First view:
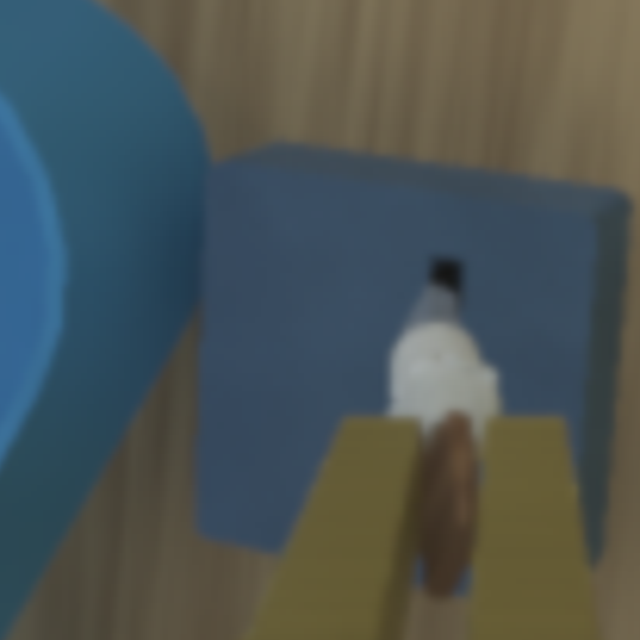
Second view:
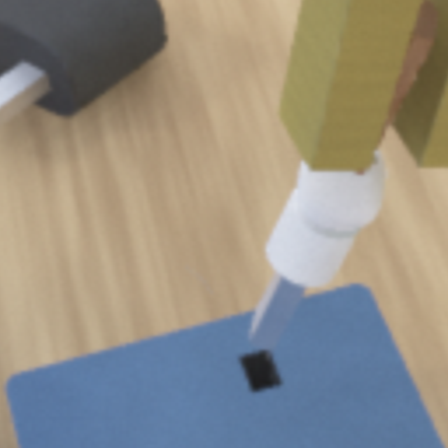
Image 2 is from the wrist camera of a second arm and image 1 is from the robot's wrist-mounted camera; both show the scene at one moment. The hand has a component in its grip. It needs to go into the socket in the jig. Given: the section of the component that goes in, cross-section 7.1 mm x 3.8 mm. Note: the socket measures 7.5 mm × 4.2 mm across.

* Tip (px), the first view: (429, 310)
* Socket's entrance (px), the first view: (445, 287)
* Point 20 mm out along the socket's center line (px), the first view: (385, 326)
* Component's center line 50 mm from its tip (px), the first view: (450, 516)
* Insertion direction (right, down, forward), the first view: [0.32, -0.15, 0.94]
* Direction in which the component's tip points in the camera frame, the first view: [-0.11, -0.31, 0.94]
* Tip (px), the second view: (263, 332)
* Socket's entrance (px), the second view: (260, 370)
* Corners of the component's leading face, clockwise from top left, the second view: (254, 311), (278, 321), (271, 353), (247, 344)
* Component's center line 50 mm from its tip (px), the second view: (399, 70)
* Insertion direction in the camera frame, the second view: [0.10, 0.68, 0.73]
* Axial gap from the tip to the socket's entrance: 8.4 mm
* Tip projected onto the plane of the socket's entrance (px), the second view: (269, 372)
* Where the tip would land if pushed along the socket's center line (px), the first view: (453, 294)

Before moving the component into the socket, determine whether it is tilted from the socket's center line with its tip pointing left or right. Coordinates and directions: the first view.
Left

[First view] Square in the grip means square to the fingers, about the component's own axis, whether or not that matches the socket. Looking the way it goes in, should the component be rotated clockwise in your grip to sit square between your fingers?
No

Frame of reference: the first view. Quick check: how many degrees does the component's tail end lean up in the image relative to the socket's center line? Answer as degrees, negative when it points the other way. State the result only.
-9

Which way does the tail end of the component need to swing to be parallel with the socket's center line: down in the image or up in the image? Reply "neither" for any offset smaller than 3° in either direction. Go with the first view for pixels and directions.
Up

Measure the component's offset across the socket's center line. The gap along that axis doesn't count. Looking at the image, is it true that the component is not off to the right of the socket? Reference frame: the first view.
No

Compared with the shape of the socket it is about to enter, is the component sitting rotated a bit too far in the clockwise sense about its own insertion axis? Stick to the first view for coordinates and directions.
Yes
